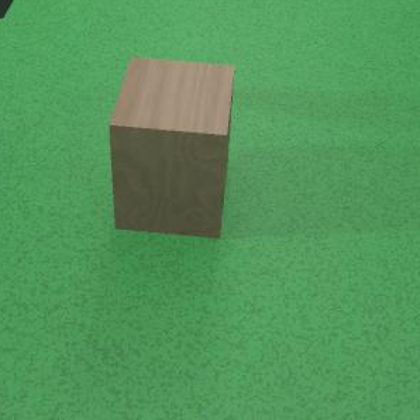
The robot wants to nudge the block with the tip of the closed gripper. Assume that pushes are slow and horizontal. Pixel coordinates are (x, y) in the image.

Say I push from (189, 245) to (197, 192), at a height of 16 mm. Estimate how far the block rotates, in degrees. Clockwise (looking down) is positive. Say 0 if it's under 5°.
-17

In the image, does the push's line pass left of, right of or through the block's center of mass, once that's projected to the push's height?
Right of it

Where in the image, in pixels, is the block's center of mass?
(175, 147)

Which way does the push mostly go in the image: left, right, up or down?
up
